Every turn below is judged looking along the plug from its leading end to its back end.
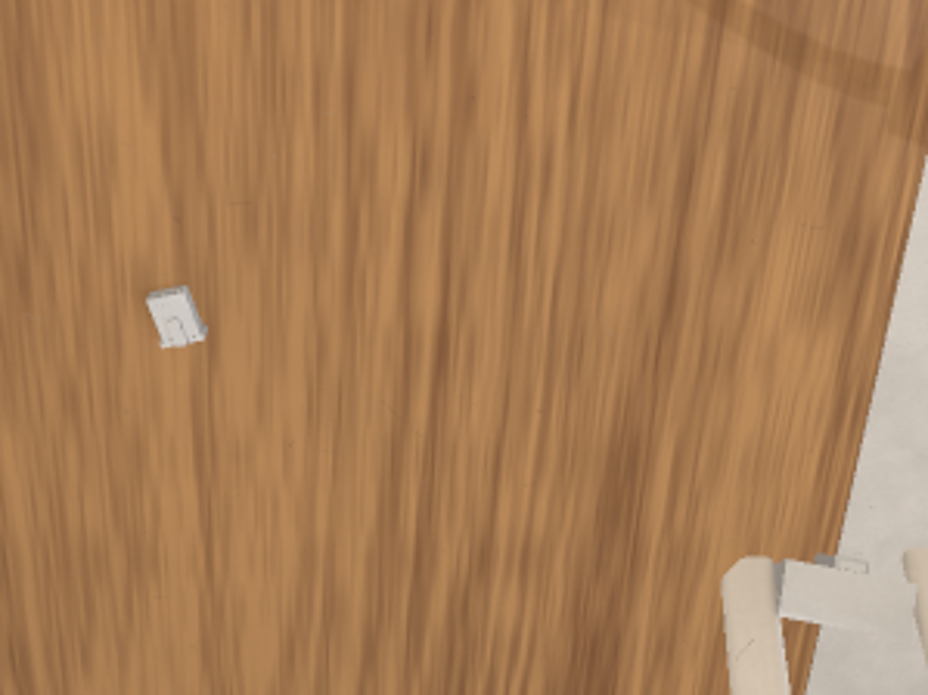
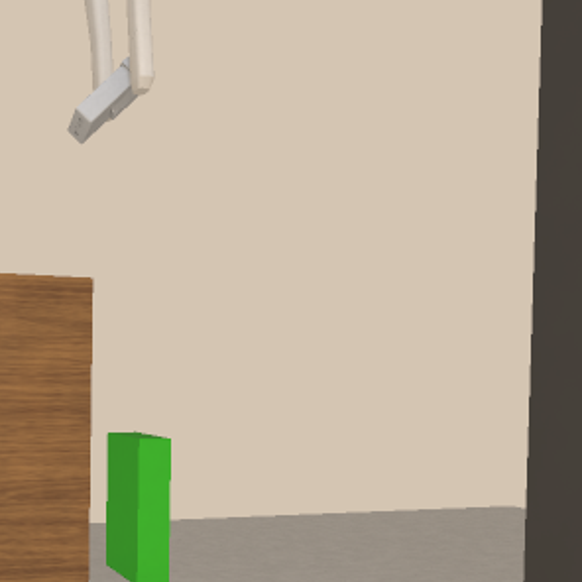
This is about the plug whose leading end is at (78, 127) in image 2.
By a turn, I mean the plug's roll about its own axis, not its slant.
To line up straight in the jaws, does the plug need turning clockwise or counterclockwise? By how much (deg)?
Clockwise, 13 degrees

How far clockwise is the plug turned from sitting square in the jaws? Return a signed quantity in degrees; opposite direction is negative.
-13
